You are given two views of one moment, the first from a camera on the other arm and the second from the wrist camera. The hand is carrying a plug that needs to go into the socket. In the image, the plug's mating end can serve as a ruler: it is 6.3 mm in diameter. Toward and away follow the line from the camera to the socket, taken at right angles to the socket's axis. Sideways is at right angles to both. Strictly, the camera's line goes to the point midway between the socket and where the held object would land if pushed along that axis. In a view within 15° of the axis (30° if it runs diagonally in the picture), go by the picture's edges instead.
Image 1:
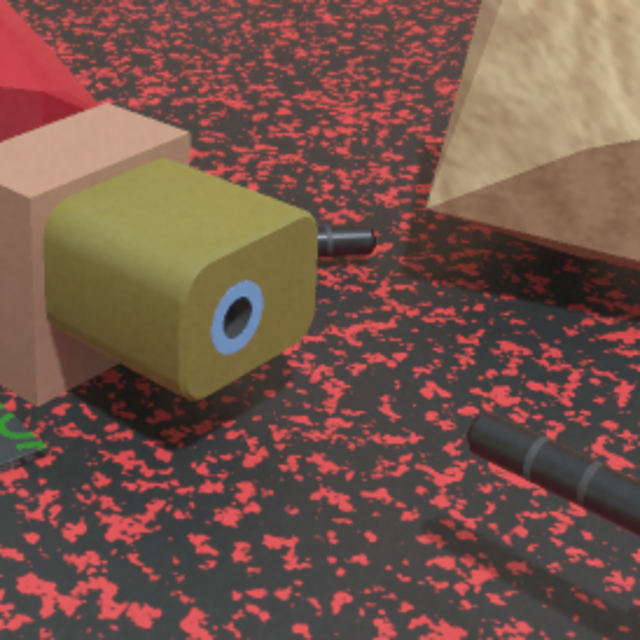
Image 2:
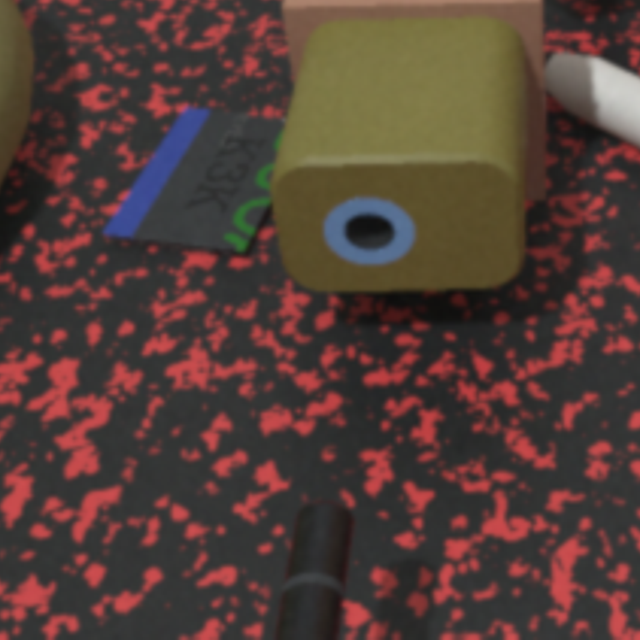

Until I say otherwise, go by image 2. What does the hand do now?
It's lined up and straight, so guide it straight in.
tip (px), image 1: (475, 429)
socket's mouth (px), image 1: (237, 317)
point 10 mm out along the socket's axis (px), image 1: (287, 341)
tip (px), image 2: (326, 512)
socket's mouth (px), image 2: (369, 231)
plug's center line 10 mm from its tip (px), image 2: (312, 600)
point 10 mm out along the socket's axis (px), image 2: (360, 287)
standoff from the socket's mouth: 43 mm
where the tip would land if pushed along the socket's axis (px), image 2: (370, 232)
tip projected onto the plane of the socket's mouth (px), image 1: (237, 318)
